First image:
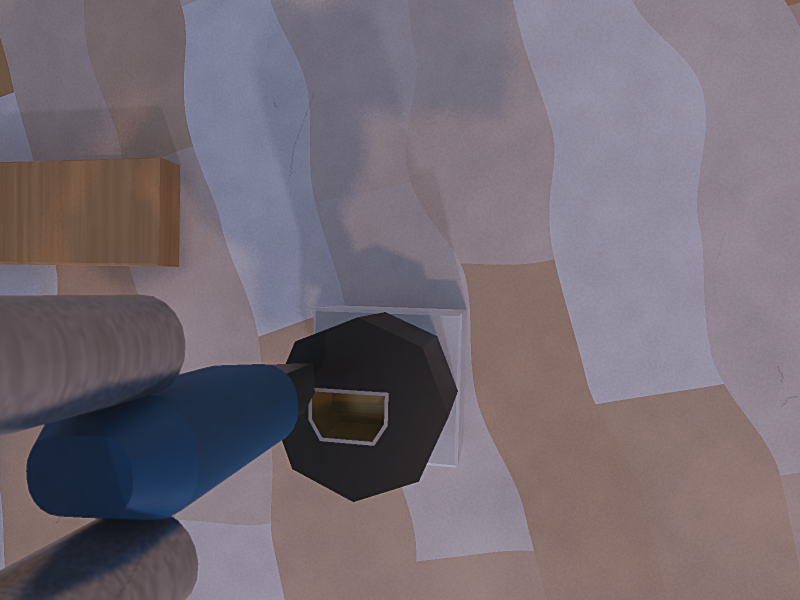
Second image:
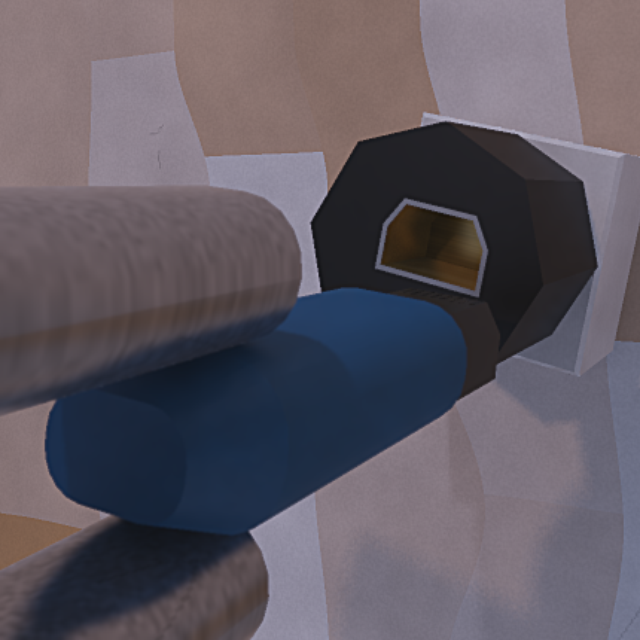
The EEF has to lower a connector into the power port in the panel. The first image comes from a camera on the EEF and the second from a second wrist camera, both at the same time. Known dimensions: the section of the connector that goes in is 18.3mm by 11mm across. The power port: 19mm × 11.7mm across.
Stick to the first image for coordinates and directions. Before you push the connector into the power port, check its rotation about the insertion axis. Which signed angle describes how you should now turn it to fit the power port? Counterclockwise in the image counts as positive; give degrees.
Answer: -5°

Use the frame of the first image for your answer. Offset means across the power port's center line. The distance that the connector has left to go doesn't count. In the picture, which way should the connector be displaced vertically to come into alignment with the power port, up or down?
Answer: Down

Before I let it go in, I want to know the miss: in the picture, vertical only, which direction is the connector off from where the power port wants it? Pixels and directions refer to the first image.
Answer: Up

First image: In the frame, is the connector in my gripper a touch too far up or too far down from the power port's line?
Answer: up

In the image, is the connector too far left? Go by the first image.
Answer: Yes

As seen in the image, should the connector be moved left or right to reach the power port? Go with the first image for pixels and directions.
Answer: Right

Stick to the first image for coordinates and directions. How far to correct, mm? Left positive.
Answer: -12 mm
